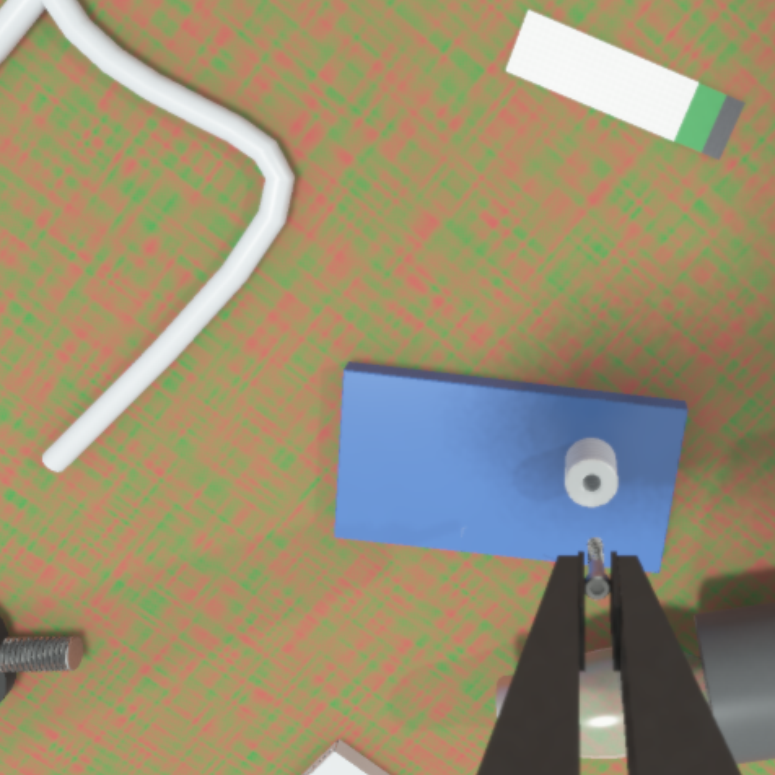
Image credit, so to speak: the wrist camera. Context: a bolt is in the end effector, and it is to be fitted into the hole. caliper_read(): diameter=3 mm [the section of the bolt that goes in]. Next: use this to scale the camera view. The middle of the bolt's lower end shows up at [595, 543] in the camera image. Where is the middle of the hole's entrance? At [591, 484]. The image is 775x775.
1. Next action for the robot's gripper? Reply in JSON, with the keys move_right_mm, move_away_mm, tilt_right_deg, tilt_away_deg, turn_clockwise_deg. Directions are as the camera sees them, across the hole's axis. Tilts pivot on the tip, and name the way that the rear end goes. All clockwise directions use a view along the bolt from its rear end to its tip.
{"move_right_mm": -0.1, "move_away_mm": -4.1, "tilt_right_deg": 0, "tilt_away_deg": 2, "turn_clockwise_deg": 0}
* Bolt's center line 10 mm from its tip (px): [596, 570]
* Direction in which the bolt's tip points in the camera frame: [0.00, -0.29, 0.96]
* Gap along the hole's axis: 16.9 mm
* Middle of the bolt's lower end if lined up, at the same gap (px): [593, 524]
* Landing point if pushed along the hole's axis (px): [593, 502]
